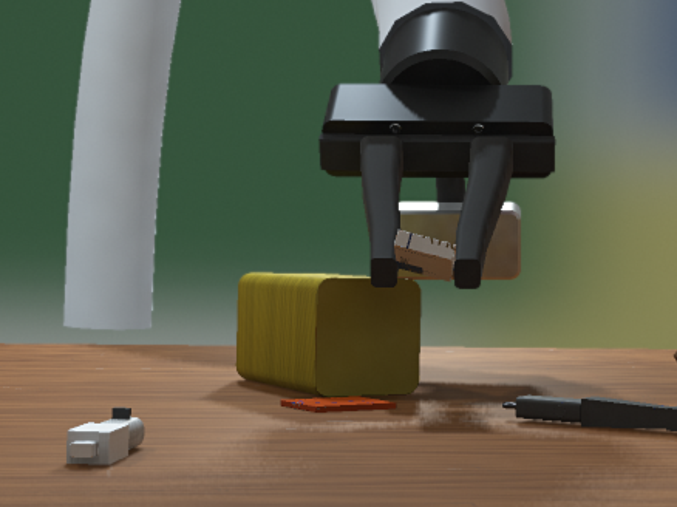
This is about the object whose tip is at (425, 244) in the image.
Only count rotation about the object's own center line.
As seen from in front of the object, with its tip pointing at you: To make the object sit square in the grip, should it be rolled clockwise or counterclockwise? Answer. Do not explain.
Counterclockwise
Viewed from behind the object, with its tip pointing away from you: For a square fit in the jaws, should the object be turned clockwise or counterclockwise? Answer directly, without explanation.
Clockwise
